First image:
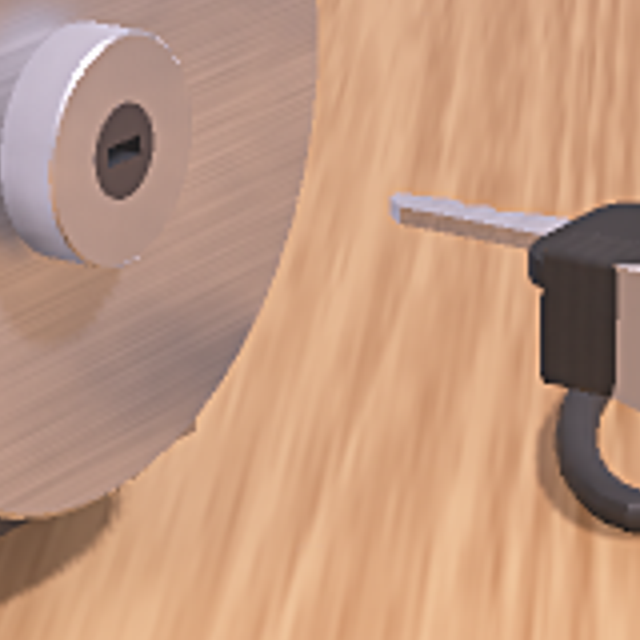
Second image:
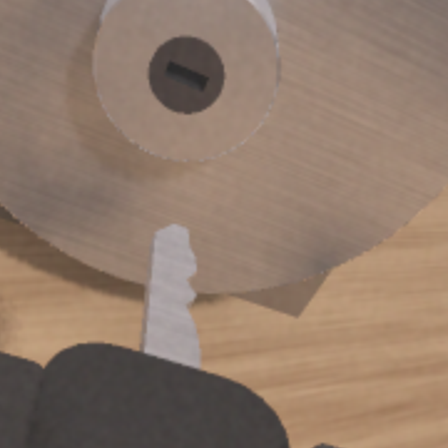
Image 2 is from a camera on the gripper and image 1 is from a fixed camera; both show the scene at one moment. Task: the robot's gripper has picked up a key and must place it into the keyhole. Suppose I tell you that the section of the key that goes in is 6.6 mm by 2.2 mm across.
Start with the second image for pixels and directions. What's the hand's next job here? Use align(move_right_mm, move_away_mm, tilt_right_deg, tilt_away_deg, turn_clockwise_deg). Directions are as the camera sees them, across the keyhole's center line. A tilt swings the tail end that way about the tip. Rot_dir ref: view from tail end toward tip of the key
align(-0.1, 0.0, 0, 0, 0)
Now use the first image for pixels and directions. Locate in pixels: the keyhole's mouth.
[124, 151]
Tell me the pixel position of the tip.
[393, 203]
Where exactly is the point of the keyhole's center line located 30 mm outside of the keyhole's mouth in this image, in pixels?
[315, 188]
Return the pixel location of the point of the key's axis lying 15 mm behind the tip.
[497, 224]
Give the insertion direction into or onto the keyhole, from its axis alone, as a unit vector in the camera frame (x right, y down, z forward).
[-0.80, -0.26, 0.53]
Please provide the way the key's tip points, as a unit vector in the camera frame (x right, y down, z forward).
[-0.80, -0.26, 0.54]
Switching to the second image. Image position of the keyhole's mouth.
[186, 76]
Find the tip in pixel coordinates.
[177, 233]
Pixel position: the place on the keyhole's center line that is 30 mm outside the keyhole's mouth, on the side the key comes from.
[180, 181]
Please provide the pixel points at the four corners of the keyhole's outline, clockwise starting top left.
[169, 60], [209, 77], [203, 92], [163, 75]
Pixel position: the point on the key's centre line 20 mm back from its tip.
[171, 342]
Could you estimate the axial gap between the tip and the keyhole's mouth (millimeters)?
41.7
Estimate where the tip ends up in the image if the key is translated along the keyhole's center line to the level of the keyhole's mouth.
[186, 76]
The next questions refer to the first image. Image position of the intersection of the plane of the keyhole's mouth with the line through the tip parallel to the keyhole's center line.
[124, 150]
